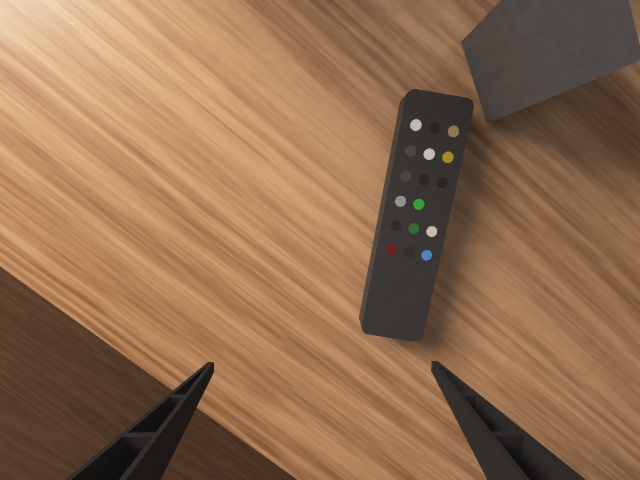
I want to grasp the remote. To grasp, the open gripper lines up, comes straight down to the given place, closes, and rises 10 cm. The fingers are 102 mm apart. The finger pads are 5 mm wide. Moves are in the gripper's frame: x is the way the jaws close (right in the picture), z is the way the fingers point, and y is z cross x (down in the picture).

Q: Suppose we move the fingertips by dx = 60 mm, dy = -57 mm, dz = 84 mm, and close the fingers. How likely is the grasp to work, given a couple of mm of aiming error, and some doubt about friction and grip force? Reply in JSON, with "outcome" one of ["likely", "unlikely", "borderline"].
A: {"outcome": "likely"}

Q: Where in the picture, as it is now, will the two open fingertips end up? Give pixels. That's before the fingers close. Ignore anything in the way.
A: (334, 226) and (481, 225)

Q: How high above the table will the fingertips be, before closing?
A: 5 mm

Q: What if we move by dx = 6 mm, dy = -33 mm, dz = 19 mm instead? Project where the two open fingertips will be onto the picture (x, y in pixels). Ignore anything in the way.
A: (233, 287) and (433, 286)

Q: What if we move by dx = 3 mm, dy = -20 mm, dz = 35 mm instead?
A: (237, 301) and (418, 300)
